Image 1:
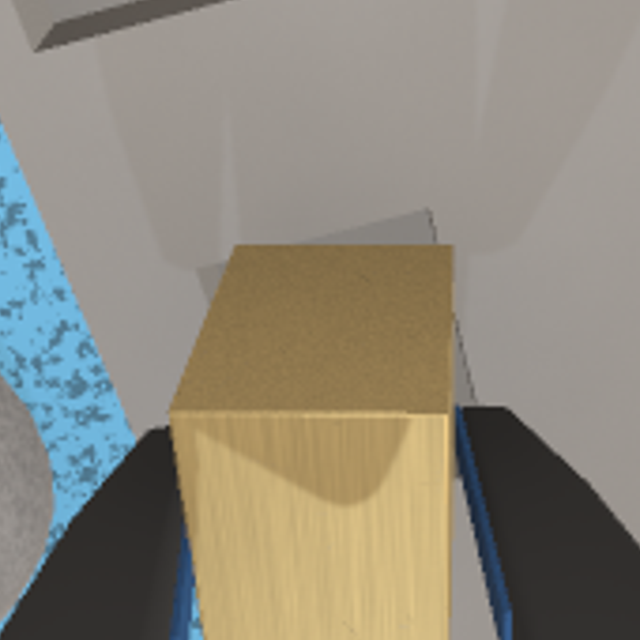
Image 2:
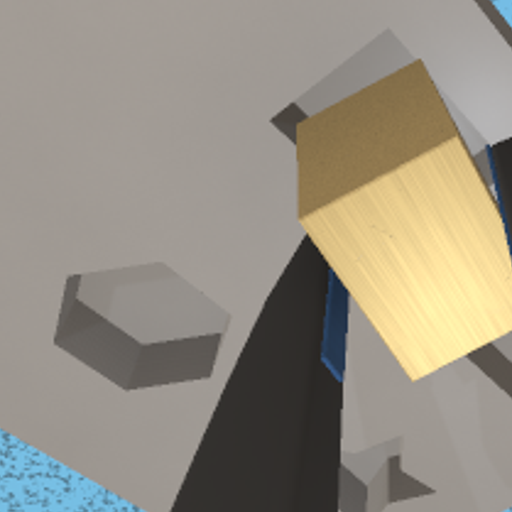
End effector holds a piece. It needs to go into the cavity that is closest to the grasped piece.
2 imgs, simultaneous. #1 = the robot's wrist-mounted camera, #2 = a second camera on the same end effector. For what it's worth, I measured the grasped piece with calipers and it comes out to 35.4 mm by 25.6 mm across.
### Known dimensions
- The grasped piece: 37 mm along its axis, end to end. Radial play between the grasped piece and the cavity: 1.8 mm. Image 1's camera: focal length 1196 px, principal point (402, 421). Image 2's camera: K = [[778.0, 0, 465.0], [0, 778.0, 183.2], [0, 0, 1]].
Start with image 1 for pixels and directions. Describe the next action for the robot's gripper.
Tilt the piece's rear end 8 deg right, pivoting on its leading end. Turn it 12 deg counterclockwise, as seen from its rear end. Shift the piece 2.5 mm to the far side. Then push it straight in.
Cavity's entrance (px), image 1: (352, 375)
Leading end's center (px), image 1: (351, 374)
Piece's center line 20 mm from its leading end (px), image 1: (335, 466)
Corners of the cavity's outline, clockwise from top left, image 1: (195, 269), (429, 208), (492, 470), (286, 521)
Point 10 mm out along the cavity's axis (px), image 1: (357, 414)
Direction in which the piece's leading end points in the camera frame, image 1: [0.05, -0.54, 0.84]
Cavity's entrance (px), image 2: (395, 146)
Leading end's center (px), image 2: (403, 166)
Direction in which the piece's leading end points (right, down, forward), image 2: [-0.20, -0.44, 0.88]
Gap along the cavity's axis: 4.3 mm
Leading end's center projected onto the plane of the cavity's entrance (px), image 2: (402, 155)
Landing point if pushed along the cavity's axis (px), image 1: (349, 358)
